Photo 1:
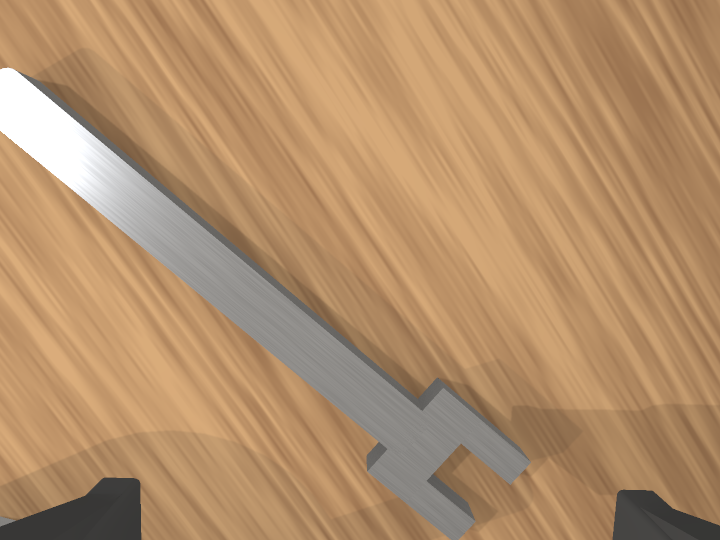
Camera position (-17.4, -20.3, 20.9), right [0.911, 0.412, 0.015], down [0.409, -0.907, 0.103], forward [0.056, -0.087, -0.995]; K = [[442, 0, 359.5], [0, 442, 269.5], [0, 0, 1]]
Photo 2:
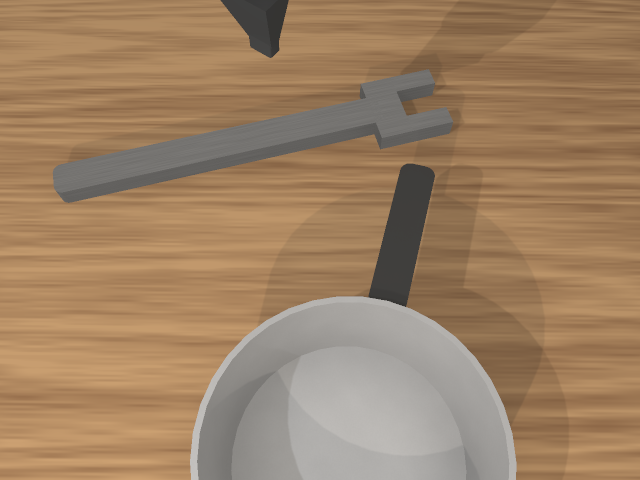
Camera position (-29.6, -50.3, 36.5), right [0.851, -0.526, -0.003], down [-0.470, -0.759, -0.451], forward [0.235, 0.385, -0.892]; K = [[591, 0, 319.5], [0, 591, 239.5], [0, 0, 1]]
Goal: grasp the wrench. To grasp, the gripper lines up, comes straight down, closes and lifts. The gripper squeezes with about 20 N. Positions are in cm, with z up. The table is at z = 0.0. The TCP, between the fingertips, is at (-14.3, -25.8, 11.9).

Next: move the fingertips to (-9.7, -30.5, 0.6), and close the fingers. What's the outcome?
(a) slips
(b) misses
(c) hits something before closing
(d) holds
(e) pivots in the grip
e

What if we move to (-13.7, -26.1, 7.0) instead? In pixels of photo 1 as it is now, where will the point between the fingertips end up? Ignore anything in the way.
(383, 433)

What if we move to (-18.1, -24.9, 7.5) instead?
(273, 350)

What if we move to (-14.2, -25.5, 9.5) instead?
(384, 450)

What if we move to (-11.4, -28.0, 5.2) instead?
(414, 477)

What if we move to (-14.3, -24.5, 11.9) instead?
(405, 464)

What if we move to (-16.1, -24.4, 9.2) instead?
(336, 381)
